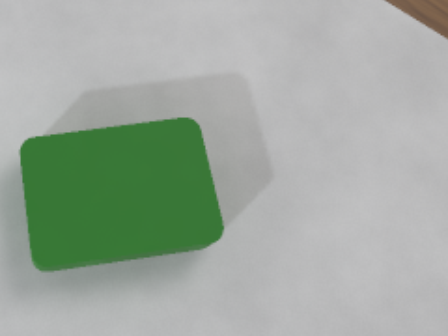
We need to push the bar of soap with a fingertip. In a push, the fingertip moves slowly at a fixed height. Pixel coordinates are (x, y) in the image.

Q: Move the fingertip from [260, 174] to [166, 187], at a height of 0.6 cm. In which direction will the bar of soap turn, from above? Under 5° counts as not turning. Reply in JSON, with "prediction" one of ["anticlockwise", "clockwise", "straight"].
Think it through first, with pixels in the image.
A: In the image, it goes mostly left.
The center of mass is at [116, 193].
The push's line passes through the center of mass.
Pushing left, through the center of mass, slides it with almost no turn.
Answer: {"prediction": "straight"}
